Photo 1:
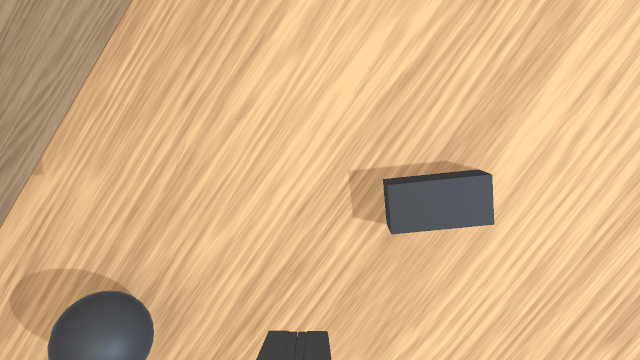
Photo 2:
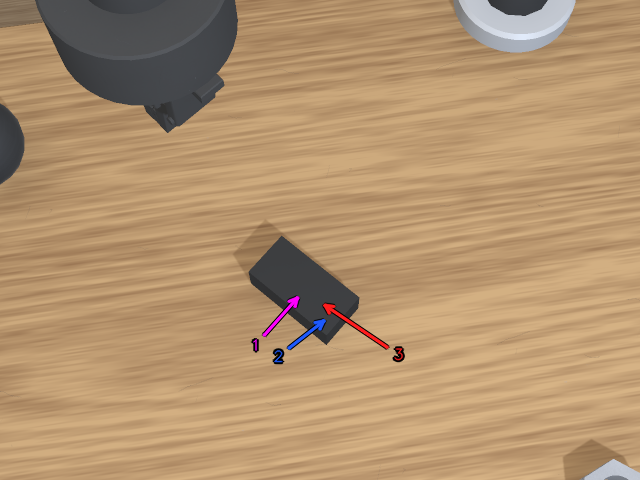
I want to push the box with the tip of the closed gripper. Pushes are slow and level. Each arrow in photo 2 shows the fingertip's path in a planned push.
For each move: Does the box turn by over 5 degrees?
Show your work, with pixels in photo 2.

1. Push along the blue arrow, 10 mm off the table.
Center of mass: (303, 290)
Path: (289, 348) to (323, 320)
Looking along the push, its line passes 24 mm right of the center of mass.
Pushing on the right turns it counterclockwise.
Answer: Yes.
